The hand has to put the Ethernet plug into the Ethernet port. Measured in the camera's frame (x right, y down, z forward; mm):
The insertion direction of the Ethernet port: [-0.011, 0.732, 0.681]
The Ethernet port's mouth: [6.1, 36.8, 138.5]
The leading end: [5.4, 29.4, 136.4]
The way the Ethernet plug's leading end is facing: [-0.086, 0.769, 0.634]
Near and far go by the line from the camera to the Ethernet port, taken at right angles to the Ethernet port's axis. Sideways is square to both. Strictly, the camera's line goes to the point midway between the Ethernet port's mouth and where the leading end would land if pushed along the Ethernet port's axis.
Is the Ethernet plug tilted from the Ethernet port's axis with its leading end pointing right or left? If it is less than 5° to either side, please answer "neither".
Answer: neither
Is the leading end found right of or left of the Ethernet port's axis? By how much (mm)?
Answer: 1.0 mm left
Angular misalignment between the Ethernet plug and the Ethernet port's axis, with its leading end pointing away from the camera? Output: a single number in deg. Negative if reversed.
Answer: -4
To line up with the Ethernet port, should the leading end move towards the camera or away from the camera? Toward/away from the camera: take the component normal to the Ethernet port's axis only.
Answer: Towards
